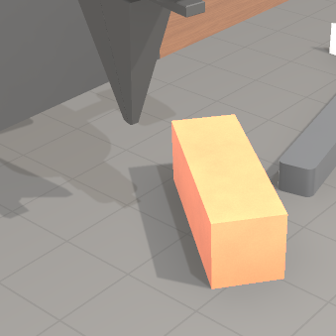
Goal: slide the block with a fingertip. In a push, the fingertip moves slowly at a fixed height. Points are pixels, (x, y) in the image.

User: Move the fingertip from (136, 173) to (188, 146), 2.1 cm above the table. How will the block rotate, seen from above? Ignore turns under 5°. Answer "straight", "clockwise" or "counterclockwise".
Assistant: clockwise
